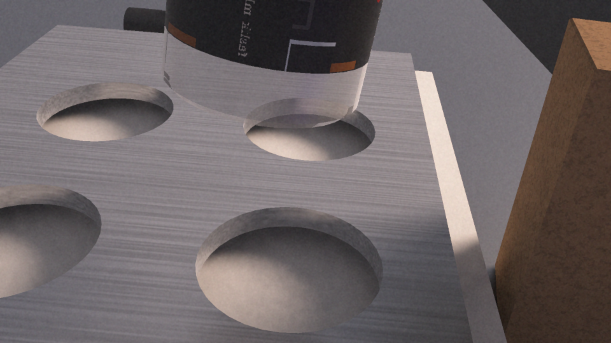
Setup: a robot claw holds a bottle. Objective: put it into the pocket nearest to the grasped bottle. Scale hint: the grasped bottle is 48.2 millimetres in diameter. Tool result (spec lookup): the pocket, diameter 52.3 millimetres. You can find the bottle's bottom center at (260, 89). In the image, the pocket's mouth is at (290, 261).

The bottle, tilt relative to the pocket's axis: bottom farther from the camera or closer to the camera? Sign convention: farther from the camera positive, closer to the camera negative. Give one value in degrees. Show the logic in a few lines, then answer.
If it were straight, the bottle would be seen about 65° from end-on
It's seen about 70° from end-on
Its top leans 70 - 65 = 5° farther from the camera, so its bottom points closer to the camera
So: -5

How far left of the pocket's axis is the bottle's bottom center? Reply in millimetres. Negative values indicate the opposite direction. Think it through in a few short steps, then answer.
Bottom at (260, 89), pocket at (290, 261)
Gap along the axis ≈ 48.8 mm
Pushed straight in, it lands at (257, 243)
Its miss has a component of 32.9 px left
Scale that way ≈ 3.51 px/mm
Offset = 32.9 / 3.51 = 9.4 mm
So: 9.4

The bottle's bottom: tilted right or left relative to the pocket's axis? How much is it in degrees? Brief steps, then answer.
Bottom at (260, 89)
20 mm back along its center line: (273, 9)
If it were straight, that would be at (262, 9)
The difference has a component of 11.1 px right
At about 4.36 px/mm, that's 11.1 / 4.36 = 2.5 mm
Its top leans asin(2.5 / 20) = 7° that way, so its bottom points left
So: left, 7°

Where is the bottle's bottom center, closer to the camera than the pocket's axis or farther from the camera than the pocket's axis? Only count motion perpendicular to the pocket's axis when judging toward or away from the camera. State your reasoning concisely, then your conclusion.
Bottom at (260, 89), pocket at (290, 261)
Gap along the axis ≈ 48.8 mm
Pushed straight in, it lands at (257, 243)
Its miss has a component of 17.0 px farther from the camera
Scale that way ≈ 2.28 px/mm
Offset = 17.0 / 2.28 = 7.5 mm
So: farther
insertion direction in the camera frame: [-0.06, 0.84, 0.53]
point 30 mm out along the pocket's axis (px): (295, 171)
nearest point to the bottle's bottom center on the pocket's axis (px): (299, 104)
